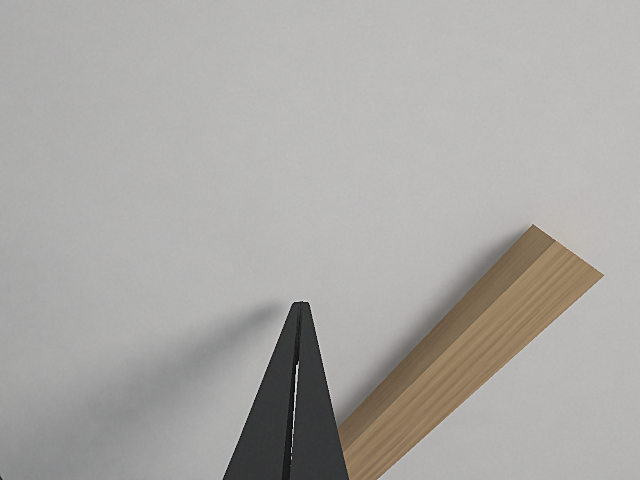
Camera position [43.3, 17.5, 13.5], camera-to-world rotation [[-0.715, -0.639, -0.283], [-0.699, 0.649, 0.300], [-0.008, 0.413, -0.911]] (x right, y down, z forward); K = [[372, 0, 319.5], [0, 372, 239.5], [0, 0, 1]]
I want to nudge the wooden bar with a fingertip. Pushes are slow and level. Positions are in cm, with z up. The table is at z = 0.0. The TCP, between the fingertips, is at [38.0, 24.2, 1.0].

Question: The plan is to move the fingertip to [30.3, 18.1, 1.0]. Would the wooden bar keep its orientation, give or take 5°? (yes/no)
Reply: no

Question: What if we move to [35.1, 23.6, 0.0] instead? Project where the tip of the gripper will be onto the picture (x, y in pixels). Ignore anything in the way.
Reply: [357, 323]
